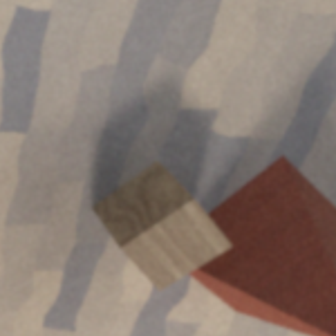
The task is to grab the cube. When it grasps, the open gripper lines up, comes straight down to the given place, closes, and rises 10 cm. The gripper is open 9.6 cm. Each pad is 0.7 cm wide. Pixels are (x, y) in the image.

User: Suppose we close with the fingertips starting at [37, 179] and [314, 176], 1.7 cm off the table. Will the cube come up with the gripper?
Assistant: No
